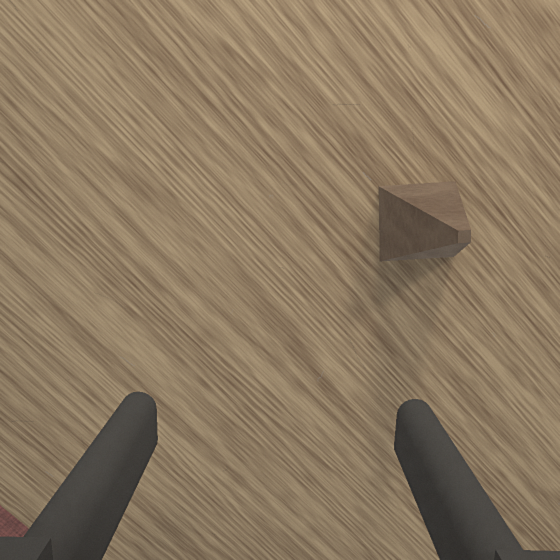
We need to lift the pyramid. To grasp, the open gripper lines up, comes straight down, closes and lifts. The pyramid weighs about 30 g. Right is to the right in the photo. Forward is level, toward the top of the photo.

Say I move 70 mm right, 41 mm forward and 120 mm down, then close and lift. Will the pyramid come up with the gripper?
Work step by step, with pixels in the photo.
Open fingertips: (354, 226) and (479, 229)
Their height above the table: 31 mm
Way in: clear.
The fingers overlap it by 39 mm from their tips.
Width at the pads: 25 mm
Once gripped, the pads press on it about 15° from head-on.
Weight: about 30 g
Center of mass: (427, 225), 1 mm horizontally from the middle of where it's gripped
The pads can hold that.
Answer: Yes

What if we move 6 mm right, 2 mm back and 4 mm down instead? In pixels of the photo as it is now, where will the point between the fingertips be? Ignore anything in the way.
(298, 421)

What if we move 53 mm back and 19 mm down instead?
(277, 536)
